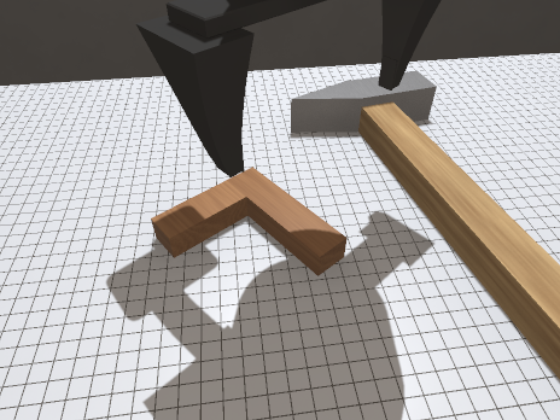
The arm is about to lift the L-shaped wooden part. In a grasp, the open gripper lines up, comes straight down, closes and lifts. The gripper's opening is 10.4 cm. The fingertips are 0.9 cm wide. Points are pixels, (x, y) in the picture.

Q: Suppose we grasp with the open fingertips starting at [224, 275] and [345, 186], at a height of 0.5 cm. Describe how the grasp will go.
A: It's held firmly, and lifts cleanly.
